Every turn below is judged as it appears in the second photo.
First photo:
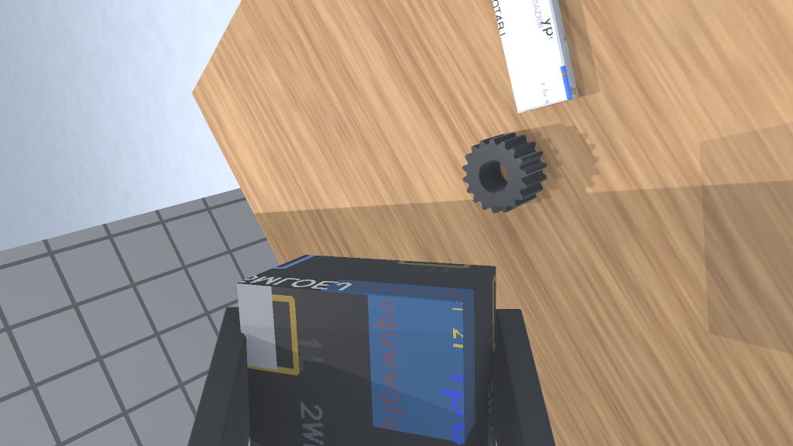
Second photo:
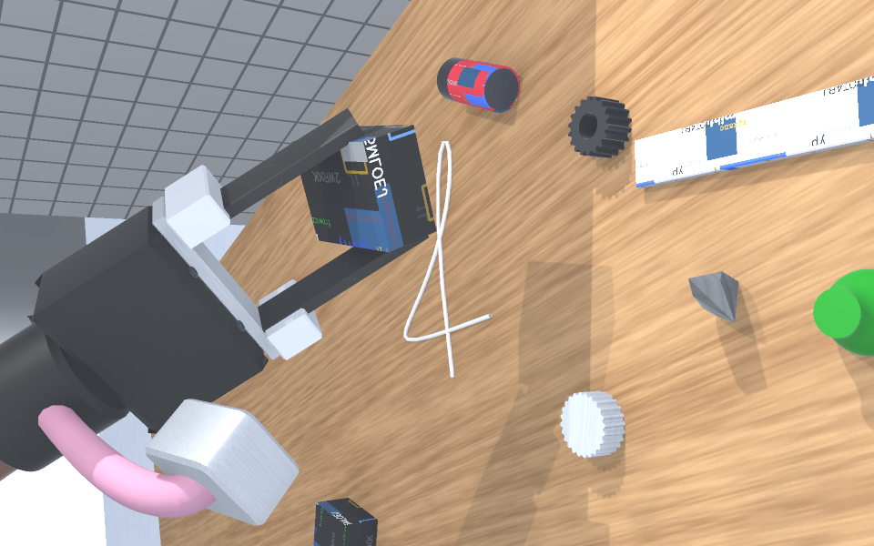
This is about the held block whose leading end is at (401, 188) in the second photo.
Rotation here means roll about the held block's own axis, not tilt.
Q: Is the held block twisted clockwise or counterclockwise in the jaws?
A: clockwise
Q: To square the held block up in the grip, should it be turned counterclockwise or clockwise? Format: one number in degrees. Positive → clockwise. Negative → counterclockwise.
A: -23.7
